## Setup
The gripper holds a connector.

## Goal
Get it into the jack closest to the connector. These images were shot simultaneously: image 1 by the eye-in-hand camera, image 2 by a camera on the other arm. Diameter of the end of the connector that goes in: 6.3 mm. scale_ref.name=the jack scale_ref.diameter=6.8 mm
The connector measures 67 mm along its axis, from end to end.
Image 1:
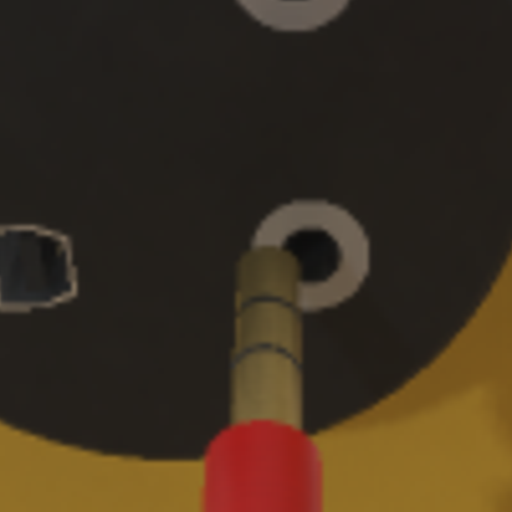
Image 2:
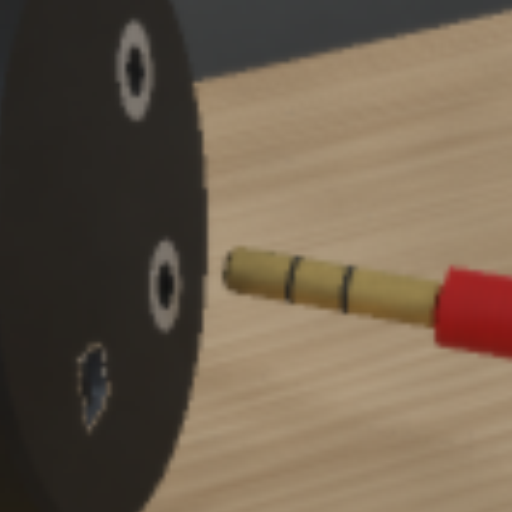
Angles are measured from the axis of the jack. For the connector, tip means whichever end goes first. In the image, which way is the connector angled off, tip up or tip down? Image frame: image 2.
Tip up

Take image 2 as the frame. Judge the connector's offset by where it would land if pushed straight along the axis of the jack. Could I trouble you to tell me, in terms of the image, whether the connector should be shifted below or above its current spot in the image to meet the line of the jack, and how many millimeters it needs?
Below, 2.5 mm

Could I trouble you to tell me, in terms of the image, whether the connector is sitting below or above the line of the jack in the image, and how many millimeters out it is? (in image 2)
Above, 2.5 mm

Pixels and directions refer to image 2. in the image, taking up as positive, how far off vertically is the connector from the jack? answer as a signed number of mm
+2.5 mm

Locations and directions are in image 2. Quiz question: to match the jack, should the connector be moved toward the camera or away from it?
Away from it

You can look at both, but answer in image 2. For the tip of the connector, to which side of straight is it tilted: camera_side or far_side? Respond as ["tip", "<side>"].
["tip", "camera_side"]

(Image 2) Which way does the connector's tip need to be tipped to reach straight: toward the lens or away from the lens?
Away from the lens, by 4°.

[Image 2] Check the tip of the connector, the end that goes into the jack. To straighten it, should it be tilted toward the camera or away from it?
Away from it
